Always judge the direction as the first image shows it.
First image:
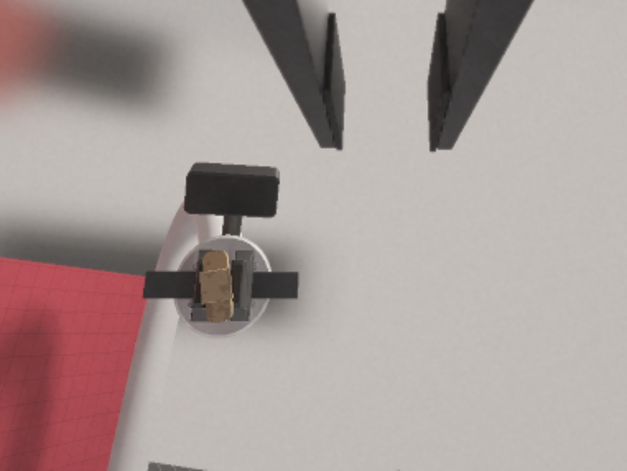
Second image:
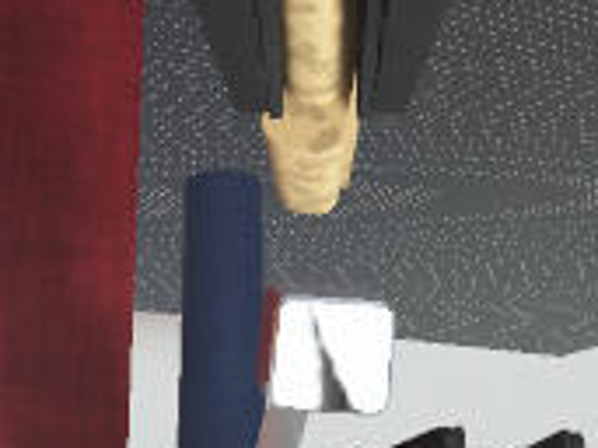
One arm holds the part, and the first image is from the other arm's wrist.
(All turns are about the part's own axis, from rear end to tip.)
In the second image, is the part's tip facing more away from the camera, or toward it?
away
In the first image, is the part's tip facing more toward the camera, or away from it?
toward
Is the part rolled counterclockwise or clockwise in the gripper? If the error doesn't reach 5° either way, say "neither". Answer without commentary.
counterclockwise
